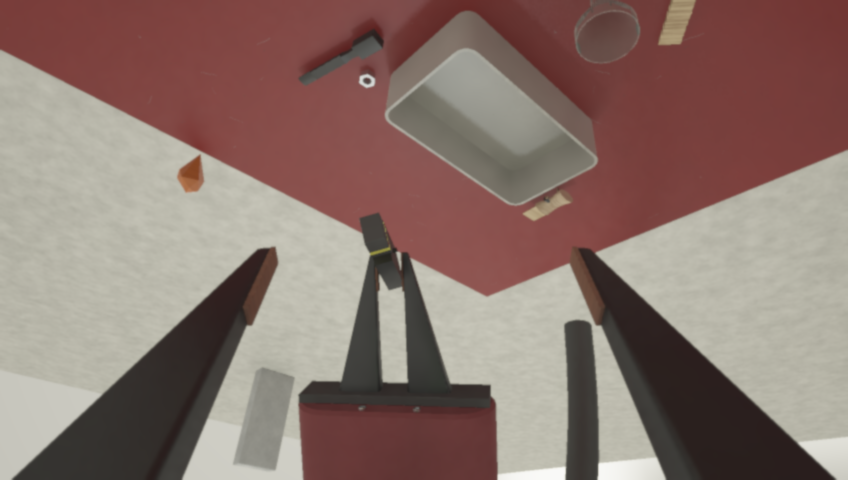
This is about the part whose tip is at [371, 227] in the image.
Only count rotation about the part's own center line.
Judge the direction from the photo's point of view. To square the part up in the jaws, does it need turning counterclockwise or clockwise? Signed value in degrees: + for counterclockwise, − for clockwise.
-16.7
